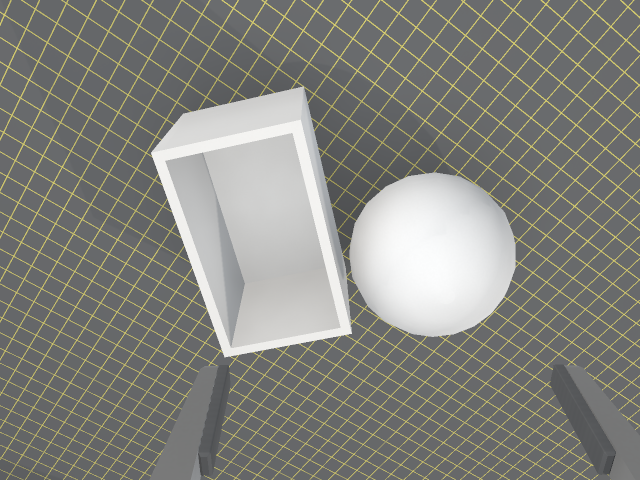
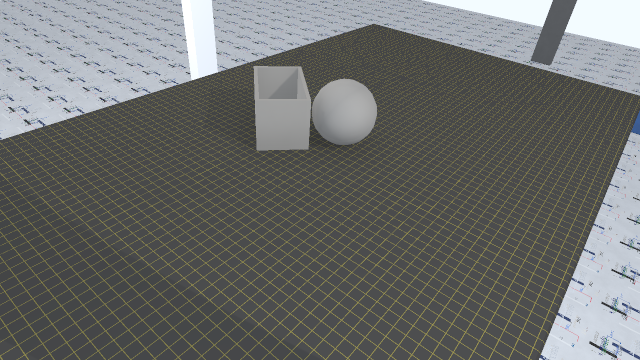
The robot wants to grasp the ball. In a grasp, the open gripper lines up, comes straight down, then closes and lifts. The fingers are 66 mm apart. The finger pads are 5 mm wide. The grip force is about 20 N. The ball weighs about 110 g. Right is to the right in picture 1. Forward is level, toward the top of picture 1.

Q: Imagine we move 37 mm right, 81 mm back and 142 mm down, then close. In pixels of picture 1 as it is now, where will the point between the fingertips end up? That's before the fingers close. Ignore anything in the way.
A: (424, 318)

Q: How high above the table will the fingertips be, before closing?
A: 24 mm

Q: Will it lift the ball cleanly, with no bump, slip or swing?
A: No.

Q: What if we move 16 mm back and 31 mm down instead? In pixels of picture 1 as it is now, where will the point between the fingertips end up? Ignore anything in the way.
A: (374, 347)

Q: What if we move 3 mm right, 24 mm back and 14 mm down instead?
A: (391, 413)

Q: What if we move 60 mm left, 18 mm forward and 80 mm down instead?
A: (174, 166)

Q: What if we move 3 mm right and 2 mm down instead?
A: (403, 368)
